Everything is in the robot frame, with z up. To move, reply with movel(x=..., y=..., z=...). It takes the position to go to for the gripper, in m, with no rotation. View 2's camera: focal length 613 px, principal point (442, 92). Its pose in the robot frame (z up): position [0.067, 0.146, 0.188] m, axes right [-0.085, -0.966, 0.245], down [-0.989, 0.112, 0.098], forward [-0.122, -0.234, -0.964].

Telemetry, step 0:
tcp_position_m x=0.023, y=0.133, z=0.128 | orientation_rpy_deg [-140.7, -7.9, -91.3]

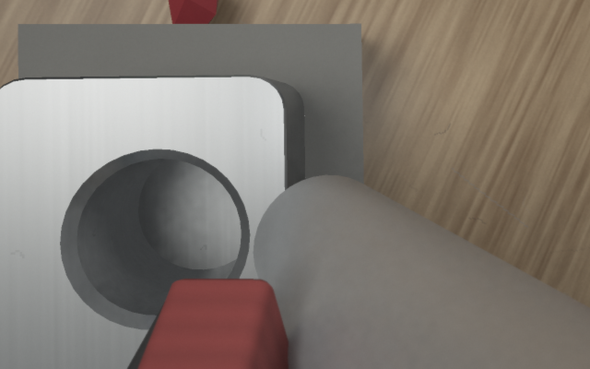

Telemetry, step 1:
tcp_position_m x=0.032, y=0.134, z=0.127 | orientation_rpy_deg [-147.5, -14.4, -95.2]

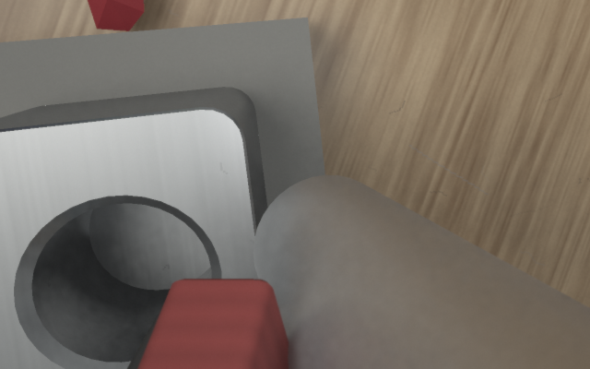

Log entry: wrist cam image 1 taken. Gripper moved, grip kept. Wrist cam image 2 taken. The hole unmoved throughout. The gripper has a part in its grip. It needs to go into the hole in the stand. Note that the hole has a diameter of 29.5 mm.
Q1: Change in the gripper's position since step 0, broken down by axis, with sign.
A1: x=0.009, y=0.001, z=-0.001
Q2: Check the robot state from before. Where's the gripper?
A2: x=0.032, y=0.134, z=0.127
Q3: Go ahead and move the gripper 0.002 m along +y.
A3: movel(x=0.032, y=0.136, z=0.127)
